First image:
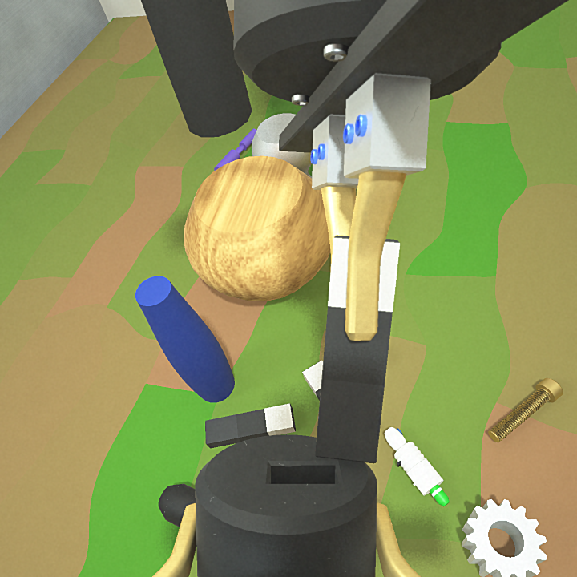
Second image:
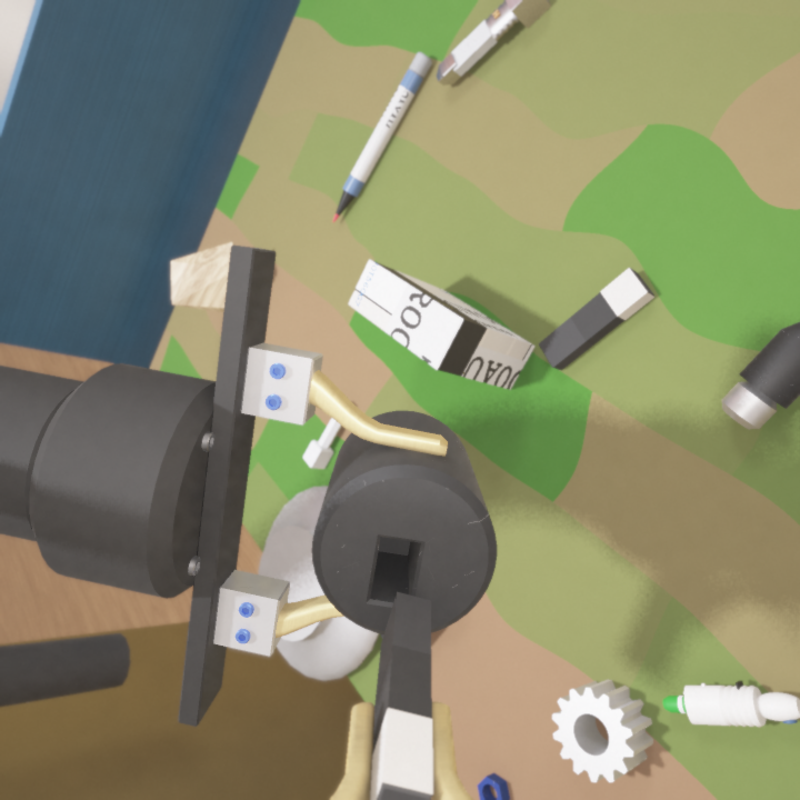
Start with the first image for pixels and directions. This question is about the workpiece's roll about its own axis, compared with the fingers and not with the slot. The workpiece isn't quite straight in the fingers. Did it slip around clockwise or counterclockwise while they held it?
It slipped around clockwise, 15 degrees.
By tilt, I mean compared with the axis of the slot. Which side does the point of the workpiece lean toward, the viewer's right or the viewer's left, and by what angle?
The viewer's left, 4°
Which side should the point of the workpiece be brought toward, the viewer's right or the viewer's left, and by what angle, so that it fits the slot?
The viewer's right, 4°
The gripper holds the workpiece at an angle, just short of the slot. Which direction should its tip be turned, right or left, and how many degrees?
Right, 4 degrees
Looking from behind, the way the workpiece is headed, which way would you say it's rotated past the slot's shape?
Clockwise.
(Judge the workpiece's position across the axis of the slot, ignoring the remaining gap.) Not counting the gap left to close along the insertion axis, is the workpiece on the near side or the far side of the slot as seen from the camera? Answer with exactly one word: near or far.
far
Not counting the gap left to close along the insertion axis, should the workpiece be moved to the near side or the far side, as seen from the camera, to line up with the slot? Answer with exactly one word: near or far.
near
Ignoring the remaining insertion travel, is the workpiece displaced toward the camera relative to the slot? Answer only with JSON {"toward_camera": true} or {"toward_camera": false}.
{"toward_camera": false}
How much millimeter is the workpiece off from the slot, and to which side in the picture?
10 mm to the right
